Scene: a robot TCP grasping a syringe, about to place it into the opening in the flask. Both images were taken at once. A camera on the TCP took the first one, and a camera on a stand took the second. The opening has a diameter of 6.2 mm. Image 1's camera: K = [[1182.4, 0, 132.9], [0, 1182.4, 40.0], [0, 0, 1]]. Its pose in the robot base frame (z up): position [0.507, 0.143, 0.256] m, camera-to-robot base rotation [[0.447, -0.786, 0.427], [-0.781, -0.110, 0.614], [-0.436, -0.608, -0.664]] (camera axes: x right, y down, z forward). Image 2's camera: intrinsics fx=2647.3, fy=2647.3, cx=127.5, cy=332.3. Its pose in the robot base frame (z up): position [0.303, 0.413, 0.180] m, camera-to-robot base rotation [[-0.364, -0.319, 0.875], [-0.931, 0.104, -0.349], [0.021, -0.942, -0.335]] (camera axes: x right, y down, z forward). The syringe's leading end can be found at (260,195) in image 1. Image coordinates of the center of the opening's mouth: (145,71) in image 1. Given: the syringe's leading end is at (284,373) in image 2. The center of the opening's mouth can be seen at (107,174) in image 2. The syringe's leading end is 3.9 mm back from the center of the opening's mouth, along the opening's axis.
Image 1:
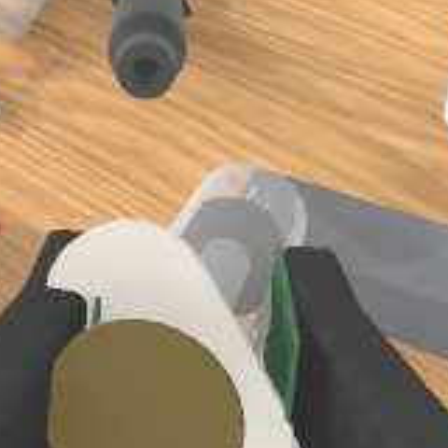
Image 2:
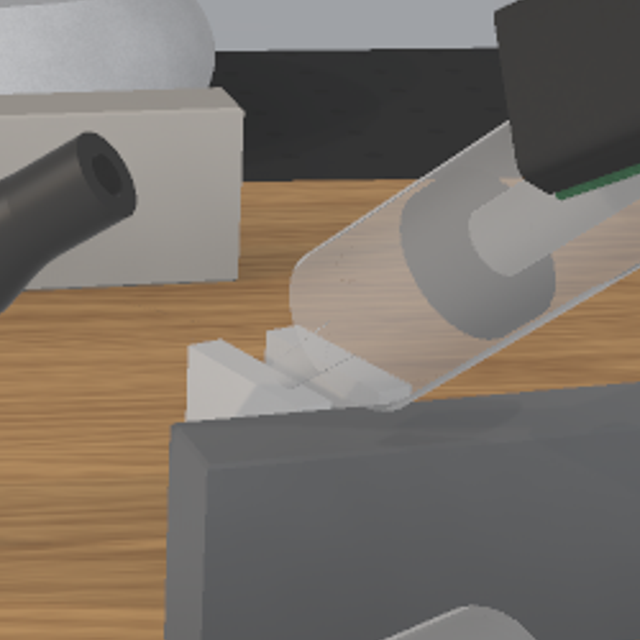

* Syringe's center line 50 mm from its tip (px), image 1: (212,285)
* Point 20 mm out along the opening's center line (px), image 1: (144,90)
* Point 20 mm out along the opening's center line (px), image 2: (230,103)
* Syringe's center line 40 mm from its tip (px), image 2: (501,238)
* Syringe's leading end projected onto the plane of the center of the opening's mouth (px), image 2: (261,385)
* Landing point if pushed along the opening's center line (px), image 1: (258,190)
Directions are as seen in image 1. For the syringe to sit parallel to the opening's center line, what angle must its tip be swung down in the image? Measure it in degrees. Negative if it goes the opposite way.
1.4
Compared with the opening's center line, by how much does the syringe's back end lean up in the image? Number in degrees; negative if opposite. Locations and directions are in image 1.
-1.4
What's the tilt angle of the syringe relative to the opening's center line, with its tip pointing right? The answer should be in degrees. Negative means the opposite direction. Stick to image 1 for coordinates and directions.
14.1
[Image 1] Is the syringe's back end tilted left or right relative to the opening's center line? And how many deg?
Left, 14.1°
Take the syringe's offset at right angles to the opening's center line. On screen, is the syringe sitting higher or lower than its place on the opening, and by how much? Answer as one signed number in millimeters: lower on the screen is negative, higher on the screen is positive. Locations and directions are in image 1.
-26.0 mm
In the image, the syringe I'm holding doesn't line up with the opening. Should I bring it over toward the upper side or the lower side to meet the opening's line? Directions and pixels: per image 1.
upper
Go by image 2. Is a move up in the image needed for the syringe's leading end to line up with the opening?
Yes
